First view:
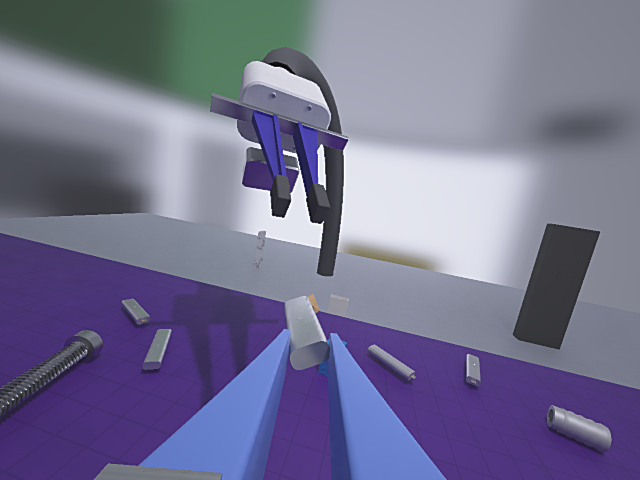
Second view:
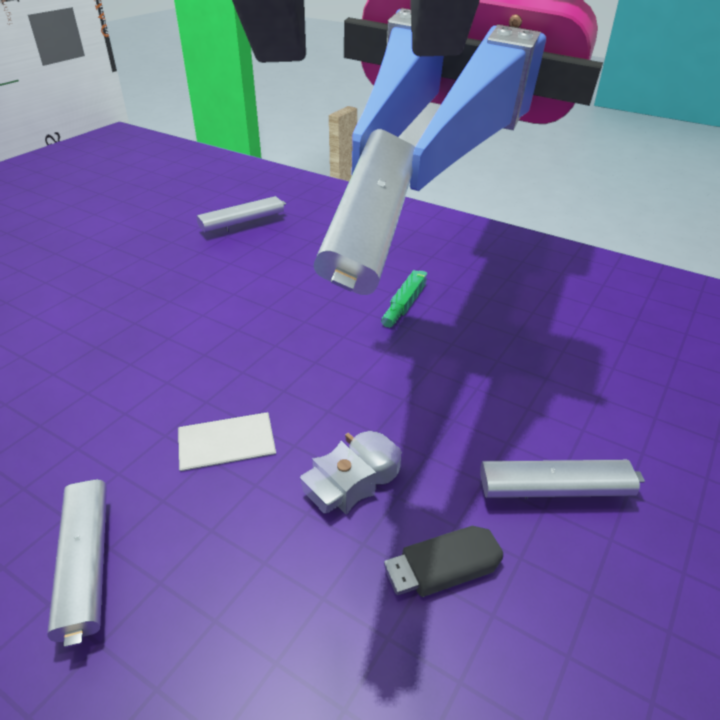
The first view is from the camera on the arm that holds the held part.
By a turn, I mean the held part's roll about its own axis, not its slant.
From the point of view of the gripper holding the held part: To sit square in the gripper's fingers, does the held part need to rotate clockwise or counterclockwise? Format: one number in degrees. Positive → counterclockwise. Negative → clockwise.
-19.6
